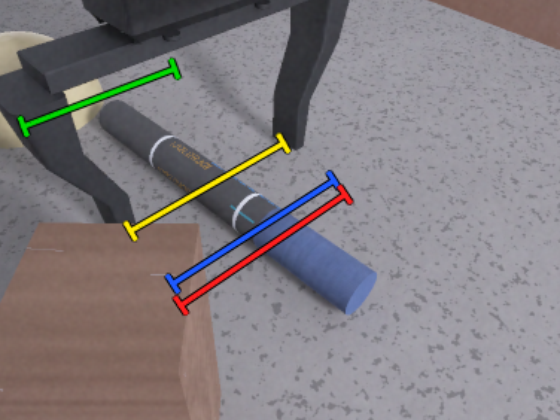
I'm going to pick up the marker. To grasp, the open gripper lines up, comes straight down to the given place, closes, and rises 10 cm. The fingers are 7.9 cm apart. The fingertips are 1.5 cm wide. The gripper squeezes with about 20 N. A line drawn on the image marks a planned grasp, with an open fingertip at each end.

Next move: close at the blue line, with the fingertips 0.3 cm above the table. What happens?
It's held firmly, and lifts cleanly.
